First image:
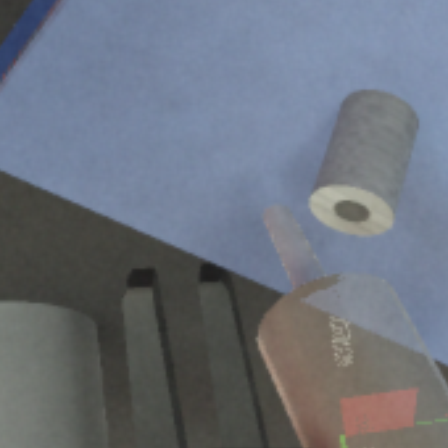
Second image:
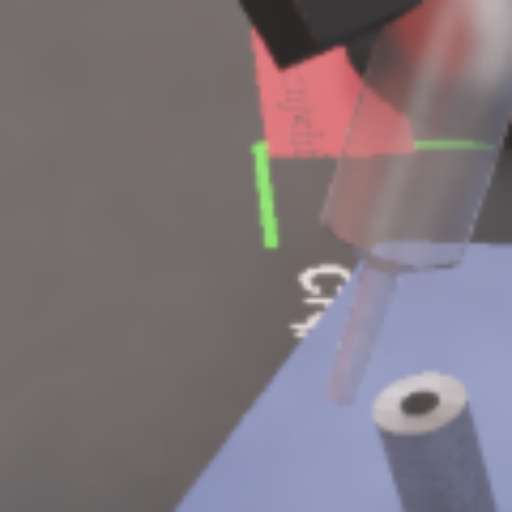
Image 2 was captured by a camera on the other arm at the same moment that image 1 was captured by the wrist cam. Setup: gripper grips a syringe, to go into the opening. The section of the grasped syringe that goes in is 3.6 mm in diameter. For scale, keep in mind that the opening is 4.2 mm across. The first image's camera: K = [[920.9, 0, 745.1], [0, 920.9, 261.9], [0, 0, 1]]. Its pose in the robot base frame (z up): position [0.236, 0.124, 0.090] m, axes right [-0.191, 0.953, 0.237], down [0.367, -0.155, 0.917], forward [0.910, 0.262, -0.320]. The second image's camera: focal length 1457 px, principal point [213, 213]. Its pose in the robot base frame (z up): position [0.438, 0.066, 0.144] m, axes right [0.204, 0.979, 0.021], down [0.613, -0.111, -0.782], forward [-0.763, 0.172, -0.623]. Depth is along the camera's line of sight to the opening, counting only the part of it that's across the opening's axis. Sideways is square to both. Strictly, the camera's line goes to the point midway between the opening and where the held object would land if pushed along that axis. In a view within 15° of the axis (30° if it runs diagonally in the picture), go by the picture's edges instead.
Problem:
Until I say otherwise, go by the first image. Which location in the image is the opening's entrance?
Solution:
[352, 211]

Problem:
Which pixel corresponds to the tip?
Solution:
[276, 214]

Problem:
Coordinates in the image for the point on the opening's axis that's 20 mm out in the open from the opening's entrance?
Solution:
[307, 359]

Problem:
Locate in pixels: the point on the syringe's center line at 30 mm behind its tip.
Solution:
[374, 410]

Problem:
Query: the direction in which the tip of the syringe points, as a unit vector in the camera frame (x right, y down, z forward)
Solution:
[-0.57, -0.67, 0.48]

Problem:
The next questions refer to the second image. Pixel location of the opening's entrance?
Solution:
[419, 403]

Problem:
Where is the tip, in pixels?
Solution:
[339, 399]

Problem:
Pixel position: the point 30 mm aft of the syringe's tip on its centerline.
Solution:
[430, 117]

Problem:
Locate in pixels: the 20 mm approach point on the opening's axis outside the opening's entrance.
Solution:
[371, 235]

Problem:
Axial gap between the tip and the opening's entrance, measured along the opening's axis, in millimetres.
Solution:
2.5 mm

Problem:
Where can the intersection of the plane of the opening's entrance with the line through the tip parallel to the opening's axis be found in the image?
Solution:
[345, 419]

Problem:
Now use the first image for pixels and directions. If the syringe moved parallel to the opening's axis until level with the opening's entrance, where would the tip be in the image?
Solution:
[282, 196]

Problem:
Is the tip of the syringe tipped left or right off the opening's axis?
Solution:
Left

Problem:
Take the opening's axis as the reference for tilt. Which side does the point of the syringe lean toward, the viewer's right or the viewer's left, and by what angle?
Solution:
The viewer's left, 29°

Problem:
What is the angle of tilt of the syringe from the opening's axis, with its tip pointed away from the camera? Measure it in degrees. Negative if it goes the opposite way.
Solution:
19

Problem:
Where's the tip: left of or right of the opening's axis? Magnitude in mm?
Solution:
Left, 7.5 mm

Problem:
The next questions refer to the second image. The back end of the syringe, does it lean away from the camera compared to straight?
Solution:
Yes

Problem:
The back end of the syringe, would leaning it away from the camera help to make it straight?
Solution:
No
